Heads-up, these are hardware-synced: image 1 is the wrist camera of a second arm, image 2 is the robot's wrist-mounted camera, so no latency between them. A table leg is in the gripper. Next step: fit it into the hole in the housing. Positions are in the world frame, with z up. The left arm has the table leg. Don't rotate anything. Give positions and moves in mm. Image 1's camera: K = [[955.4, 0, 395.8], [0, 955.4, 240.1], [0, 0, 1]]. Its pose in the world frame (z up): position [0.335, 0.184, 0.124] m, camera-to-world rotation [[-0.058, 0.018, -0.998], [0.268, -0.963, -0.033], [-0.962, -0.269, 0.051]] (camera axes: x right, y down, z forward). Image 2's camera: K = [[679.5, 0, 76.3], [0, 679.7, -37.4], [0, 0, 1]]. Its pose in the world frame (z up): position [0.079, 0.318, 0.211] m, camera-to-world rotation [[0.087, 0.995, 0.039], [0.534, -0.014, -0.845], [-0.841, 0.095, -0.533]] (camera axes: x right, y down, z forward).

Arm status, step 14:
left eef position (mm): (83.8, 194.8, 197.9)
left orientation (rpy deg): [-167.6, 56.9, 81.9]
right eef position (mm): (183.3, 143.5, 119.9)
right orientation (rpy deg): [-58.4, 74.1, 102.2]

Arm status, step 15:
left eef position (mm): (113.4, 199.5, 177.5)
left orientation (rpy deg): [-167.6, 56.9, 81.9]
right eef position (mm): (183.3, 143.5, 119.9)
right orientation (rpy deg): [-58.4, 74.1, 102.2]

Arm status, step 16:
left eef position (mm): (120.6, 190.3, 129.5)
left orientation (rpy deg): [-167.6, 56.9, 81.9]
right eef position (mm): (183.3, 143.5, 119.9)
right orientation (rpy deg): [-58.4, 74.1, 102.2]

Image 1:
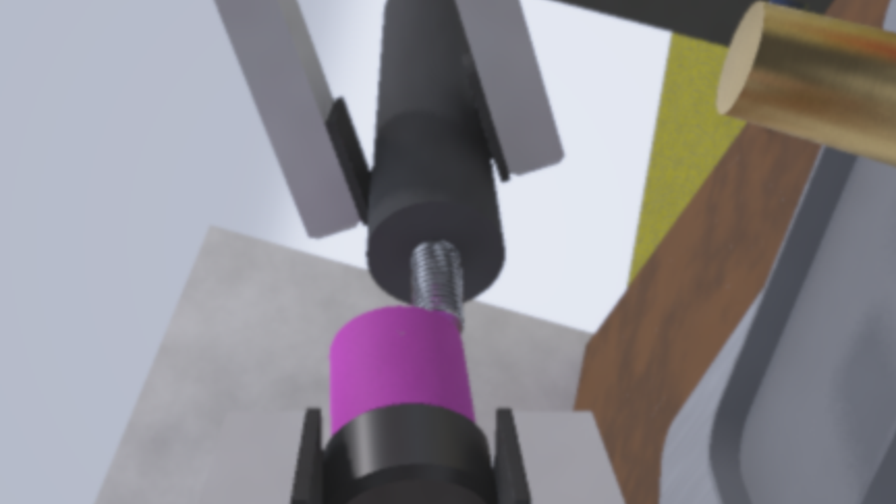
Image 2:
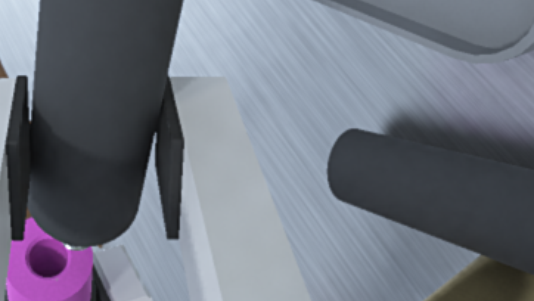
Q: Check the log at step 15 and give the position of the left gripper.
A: (113.4, 199.5, 177.5)
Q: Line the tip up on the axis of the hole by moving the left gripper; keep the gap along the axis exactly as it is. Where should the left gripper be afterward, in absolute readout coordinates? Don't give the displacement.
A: (121.9, 188.2, 137.4)
